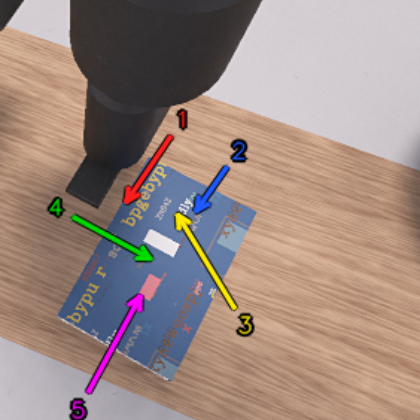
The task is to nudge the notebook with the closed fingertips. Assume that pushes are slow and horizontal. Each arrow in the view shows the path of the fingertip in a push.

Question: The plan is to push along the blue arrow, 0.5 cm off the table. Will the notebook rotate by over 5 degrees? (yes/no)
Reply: no

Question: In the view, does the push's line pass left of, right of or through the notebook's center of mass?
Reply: Through it

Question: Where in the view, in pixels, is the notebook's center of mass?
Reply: (157, 264)

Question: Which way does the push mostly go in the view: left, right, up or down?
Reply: down

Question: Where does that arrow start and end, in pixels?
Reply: From (226, 167) to (196, 210)
